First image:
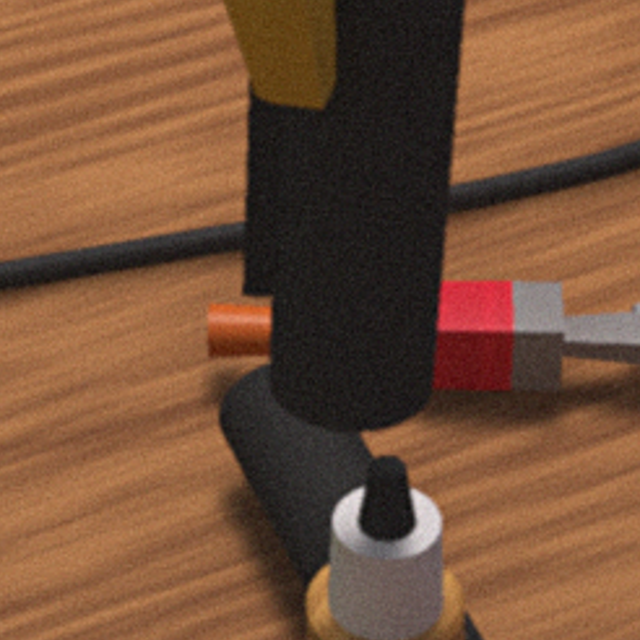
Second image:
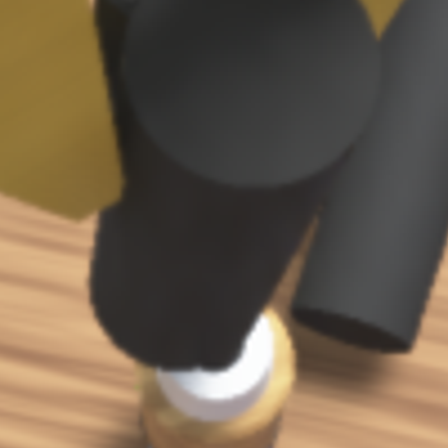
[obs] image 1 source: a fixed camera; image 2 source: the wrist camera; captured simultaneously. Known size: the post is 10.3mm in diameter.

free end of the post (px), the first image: (387, 467)
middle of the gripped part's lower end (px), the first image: (350, 385)
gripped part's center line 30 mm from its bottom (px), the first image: (370, 61)
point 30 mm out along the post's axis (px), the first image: (392, 180)
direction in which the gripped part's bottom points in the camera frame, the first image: [0.00, 0.81, 0.59]
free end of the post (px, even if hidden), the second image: (216, 328)
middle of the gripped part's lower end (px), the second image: (177, 285)
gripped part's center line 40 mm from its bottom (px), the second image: (238, 102)
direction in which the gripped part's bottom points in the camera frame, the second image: [-0.06, 0.15, 0.99]
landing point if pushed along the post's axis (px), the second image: (178, 312)
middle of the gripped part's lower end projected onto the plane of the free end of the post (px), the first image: (350, 474)

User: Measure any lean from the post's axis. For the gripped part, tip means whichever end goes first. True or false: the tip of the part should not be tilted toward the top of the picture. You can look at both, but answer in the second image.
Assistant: False

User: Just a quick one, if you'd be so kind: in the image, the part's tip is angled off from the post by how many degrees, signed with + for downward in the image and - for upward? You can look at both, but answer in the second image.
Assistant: +2°

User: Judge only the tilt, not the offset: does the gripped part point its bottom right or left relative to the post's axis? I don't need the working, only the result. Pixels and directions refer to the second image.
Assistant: left

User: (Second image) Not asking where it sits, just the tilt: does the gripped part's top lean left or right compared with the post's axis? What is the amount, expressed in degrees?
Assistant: right, 5°

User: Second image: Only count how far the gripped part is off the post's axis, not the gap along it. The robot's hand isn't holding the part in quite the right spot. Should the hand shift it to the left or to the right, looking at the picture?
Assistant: It should shift it to the right.

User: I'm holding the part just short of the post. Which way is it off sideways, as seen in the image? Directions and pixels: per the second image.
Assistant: Left.

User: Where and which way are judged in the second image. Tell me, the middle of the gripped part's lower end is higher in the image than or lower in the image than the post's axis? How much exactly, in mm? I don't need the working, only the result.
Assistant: higher, 1.3 mm

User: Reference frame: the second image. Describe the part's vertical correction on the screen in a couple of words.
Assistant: Move it down

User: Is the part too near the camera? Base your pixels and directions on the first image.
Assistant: Yes

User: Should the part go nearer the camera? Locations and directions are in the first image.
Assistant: No

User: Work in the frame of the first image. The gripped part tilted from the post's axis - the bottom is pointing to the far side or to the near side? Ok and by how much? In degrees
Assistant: near side, 5°
